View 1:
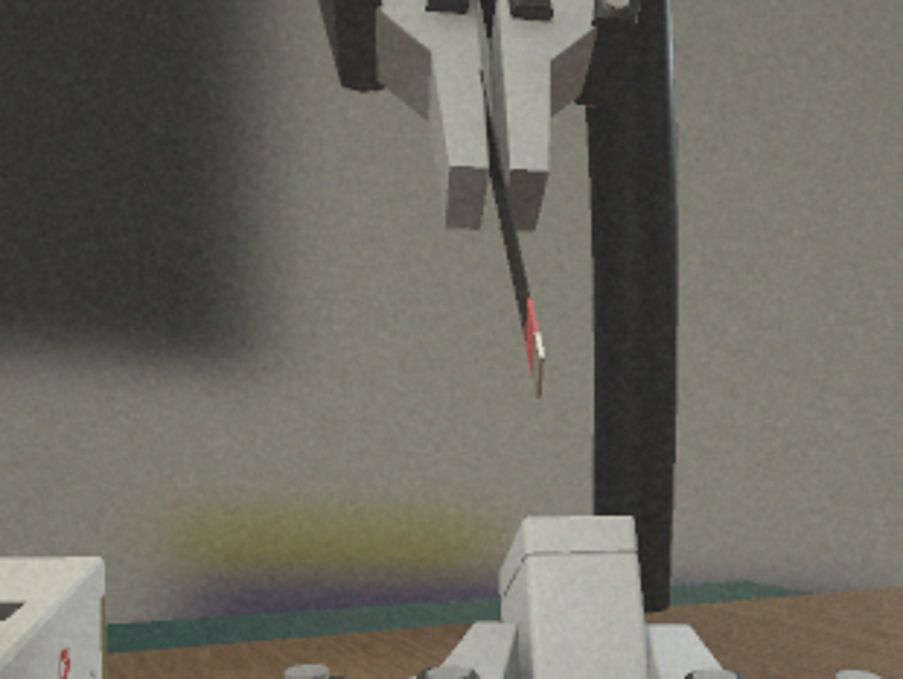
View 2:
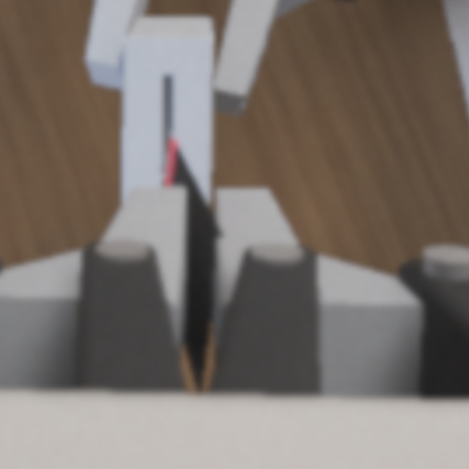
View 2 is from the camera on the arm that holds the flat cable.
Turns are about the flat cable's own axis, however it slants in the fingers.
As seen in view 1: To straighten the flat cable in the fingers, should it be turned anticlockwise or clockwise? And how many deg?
6.9 degrees clockwise
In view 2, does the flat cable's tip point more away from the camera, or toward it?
away
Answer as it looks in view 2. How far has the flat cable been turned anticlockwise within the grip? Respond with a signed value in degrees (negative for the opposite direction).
-6.9
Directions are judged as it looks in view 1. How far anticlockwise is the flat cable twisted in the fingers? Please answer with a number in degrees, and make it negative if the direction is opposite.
6.9
